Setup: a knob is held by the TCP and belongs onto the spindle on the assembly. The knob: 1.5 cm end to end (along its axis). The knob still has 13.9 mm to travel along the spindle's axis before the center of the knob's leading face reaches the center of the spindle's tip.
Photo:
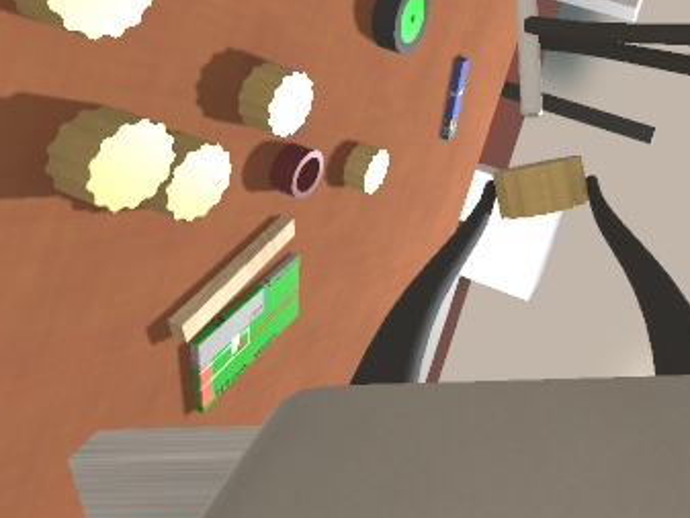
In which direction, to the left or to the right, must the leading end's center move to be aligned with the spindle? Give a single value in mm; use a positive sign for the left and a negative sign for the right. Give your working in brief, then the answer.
Leading end at [536, 164], spindle at [532, 115]
Gap along the axis ≈ 13.9 mm
Pushed straight on, it lands at [534, 124]
Its miss has a component of 1.5 px to the right
Scale that way ≈ 3.02 px/mm
Offset = 1.5 / 3.02 = 0.5 mm
So: 0.5
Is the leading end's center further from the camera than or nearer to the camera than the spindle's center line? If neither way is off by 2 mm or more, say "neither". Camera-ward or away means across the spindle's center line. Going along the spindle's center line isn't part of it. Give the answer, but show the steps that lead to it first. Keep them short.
Leading end at [536, 164], spindle at [532, 115]
Gap along the axis ≈ 13.9 mm
Pushed straight on, it lands at [534, 124]
Its miss has a component of 9.1 px further from the camera
Scale that way ≈ 1.01 px/mm
Offset = 9.1 / 1.01 = 9.0 mm
So: further
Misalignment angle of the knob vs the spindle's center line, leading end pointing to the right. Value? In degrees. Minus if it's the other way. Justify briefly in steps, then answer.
Leading end at [536, 164]
10 mm back along its center line: [542, 193]
If it were straight, that would be at [537, 193]
The difference has a component of 4.4 px to the right
At about 3.04 px/mm, that's 4.4 / 3.04 = 1.4 mm
Its tail end leans asin(1.4 / 10) = 8° that way, so its leading end points to the left
So: -8
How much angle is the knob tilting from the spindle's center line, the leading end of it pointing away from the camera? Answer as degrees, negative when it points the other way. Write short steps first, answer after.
If it were straight, the knob would be seen about 75° from end-on
It's seen about 93° from end-on
Its tail end leans 93 - 75 = 18° further from the camera, so its leading end points nearer to the camera
So: -18
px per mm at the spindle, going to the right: 3.1
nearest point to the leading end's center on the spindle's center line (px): [534, 156]
